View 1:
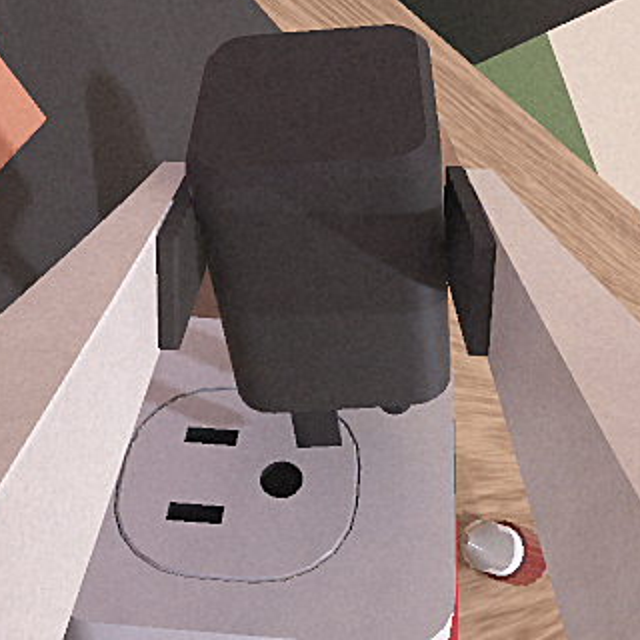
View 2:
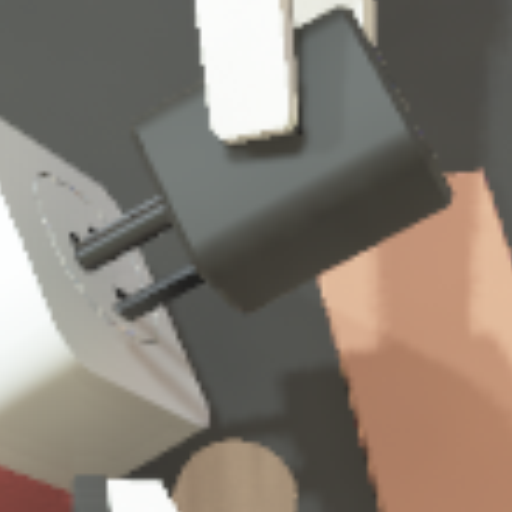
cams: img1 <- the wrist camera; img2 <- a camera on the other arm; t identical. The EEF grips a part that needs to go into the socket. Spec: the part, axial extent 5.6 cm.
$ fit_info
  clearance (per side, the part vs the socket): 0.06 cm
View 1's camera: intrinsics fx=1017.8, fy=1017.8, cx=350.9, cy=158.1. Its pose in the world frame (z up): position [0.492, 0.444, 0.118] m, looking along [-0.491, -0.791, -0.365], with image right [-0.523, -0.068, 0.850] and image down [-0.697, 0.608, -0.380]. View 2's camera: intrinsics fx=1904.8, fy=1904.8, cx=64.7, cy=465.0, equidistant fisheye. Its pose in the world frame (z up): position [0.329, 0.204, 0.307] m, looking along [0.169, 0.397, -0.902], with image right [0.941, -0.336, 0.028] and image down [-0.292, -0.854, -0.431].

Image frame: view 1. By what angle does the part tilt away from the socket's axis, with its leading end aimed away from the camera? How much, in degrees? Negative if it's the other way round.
-1

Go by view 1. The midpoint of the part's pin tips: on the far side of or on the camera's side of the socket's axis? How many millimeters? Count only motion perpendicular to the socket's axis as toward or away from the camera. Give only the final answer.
far side, 9.0 mm

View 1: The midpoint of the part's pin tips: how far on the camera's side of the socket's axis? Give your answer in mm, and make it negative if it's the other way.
-9.0

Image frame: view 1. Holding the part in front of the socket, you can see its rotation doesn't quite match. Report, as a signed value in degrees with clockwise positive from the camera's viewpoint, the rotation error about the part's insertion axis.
-4 degrees

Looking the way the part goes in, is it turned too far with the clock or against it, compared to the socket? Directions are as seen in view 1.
Against it

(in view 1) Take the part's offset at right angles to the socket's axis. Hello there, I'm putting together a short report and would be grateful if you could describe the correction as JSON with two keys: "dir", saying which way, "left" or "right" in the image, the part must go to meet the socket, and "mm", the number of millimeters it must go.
{"dir": "left", "mm": 16.6}

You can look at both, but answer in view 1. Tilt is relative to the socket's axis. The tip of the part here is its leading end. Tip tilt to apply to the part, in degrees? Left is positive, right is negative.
+7°

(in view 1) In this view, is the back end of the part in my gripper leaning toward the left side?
Yes
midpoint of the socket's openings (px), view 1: (239, 476)
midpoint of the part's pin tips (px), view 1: (355, 406)
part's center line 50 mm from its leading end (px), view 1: (318, 130)
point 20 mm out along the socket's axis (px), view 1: (234, 382)
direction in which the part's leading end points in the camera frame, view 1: [0.09, 0.79, 0.60]
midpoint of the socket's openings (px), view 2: (98, 258)
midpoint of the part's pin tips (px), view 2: (93, 272)
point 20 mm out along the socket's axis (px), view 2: (196, 196)
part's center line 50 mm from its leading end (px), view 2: (372, 118)
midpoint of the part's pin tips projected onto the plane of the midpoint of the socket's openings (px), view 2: (74, 284)
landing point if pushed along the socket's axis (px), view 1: (354, 422)

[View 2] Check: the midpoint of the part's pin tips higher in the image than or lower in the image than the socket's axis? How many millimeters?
lower, 1.5 mm

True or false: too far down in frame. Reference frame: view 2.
True

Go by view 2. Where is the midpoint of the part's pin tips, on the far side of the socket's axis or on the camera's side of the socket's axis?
camera's side

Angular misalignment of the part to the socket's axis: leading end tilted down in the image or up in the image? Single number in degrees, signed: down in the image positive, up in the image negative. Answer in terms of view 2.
-3

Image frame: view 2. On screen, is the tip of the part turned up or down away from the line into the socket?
up
